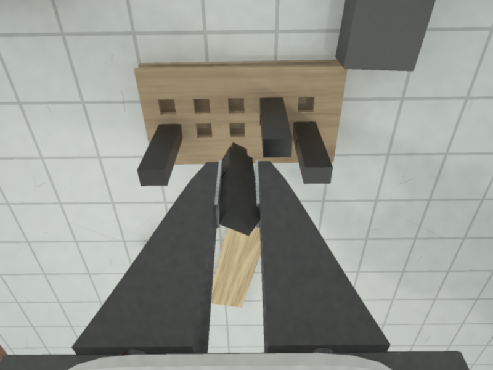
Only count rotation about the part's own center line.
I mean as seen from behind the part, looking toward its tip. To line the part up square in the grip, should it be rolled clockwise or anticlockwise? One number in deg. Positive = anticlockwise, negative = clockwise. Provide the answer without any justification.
30

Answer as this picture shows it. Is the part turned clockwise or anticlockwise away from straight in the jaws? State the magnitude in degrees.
Clockwise, 30°

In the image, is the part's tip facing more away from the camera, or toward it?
Away

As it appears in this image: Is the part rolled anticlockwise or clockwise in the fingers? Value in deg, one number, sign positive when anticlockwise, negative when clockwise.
-30

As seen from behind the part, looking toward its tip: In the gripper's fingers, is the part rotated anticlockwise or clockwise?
Clockwise
